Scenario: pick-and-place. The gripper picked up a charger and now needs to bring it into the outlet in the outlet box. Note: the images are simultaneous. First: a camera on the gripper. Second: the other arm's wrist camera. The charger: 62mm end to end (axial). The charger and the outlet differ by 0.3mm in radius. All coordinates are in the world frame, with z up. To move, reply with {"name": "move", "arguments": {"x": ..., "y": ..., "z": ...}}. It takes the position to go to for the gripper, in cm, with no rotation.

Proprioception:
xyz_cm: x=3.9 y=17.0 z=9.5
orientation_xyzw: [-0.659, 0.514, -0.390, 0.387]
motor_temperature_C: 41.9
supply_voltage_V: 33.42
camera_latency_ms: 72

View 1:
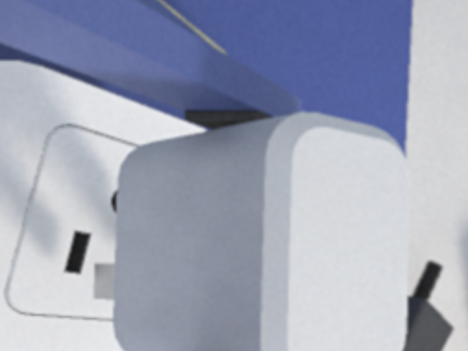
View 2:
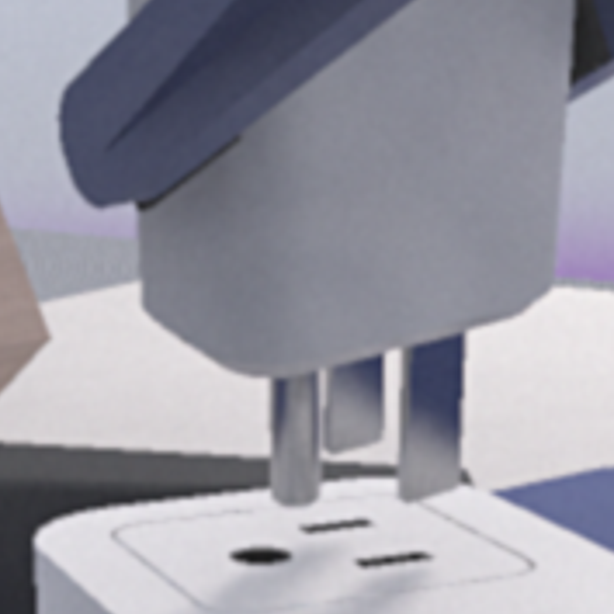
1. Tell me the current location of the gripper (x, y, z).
x=3.9 y=17.0 z=9.5
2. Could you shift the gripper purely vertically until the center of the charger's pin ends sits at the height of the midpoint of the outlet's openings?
{"name": "move", "arguments": {"x": 3.9, "y": 17.0, "z": 8.9}}
